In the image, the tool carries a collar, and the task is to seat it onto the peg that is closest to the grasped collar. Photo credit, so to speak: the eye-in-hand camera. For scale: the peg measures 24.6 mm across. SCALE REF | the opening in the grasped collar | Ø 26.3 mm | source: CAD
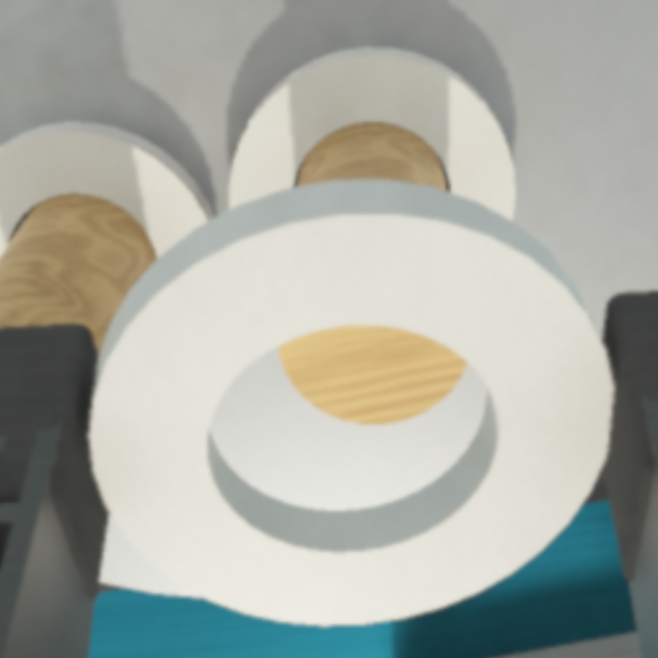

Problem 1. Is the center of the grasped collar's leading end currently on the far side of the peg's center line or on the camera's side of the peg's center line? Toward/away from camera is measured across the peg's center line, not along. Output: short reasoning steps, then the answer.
Leading end at (346, 406), peg at (374, 339)
Gap along the axis ≈ 39.3 mm
Pushed straight on, it lands at (349, 254)
Its miss has a component of 85.1 px towards the camera
Scale that way ≈ 7.52 px/mm
Offset = 85.1 / 7.52 = 11.3 mm
Answer: camera's side

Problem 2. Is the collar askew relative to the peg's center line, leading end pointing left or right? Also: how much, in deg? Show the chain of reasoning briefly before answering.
Leading end at (346, 406)
10 mm back along its center line: (357, 475)
If it were straight, that would be at (345, 460)
The difference has a component of 11.1 px right
At about 11.52 px/mm, that's 11.1 / 11.52 = 1.0 mm
Its tail end leans asin(1.0 / 10) = 6° that way, so its leading end points left
Answer: left, 6°

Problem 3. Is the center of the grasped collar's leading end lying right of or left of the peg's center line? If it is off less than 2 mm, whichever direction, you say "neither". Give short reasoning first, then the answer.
Leading end at (346, 406), peg at (374, 339)
Gap along the axis ≈ 39.3 mm
Pushed straight on, it lands at (349, 254)
Its miss has a component of 24.3 px left
Scale that way ≈ 8.11 px/mm
Offset = 24.3 / 8.11 = 3.0 mm
Answer: left

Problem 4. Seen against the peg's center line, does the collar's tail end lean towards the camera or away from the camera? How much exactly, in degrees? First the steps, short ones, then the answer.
If it were straight, the collar would be seen about 28° from end-on
It's seen about 38° from end-on
Its tail end leans 38 - 28 = 10° away from the camera, so its leading end points towards the camera
Answer: away, 10°

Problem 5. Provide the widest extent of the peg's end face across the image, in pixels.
195 px

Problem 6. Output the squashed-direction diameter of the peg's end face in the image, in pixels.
177 px

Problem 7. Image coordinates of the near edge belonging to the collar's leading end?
(348, 178)

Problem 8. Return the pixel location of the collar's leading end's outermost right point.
(594, 389)

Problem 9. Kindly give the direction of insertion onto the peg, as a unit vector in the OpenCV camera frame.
[0.05, -0.50, 0.86]

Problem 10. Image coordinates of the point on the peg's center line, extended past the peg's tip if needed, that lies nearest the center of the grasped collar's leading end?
(378, 508)
